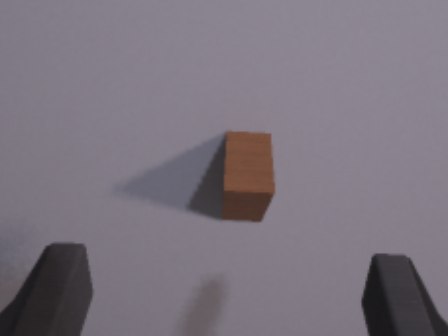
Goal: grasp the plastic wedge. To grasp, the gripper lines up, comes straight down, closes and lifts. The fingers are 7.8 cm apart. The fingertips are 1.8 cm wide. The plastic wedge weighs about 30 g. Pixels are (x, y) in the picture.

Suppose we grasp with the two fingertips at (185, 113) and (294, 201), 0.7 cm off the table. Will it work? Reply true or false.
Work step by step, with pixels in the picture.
Way in: clear.
The fingers overlap it by 4.0 cm from their tips.
Width at the pads: 3.6 cm
Once gripped, the pads press on it head-on.
Weight: about 30 g
Center of mass: (246, 182), 0.8 cm horizontally from the middle of where it's gripped
The pads can hold that.
Answer: true
